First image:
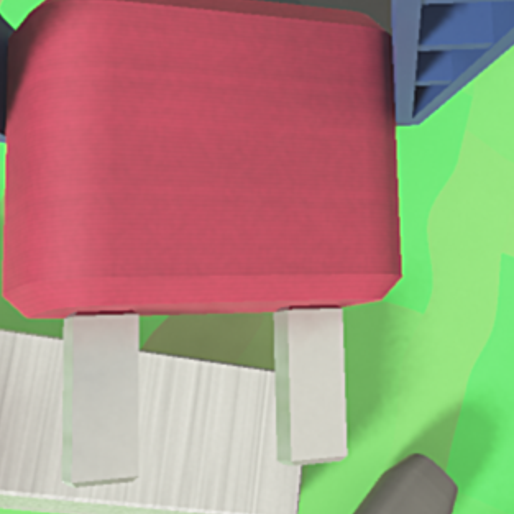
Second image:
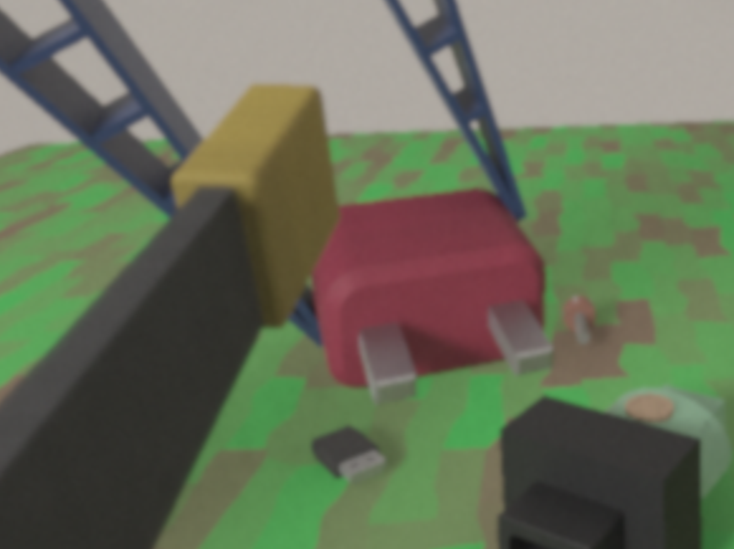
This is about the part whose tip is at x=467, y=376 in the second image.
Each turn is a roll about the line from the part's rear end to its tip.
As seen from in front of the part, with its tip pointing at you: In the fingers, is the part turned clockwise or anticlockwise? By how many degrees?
Clockwise, 27°
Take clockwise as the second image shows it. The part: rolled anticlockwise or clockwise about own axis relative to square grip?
Clockwise
